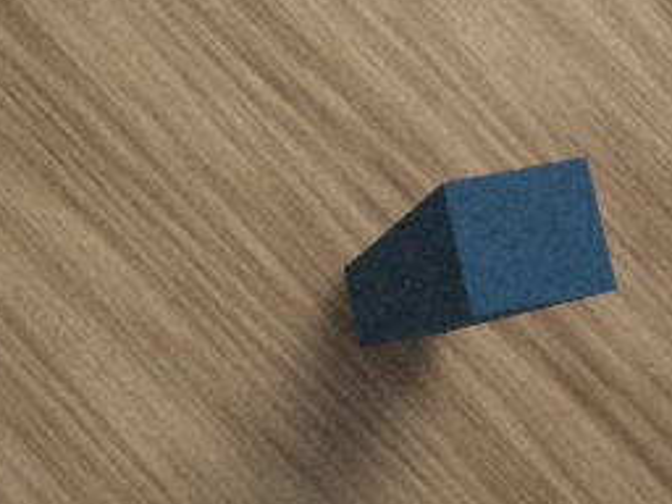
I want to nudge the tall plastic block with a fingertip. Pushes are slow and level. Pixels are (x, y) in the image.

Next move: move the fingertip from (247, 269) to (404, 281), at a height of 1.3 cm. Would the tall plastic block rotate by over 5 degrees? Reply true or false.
true
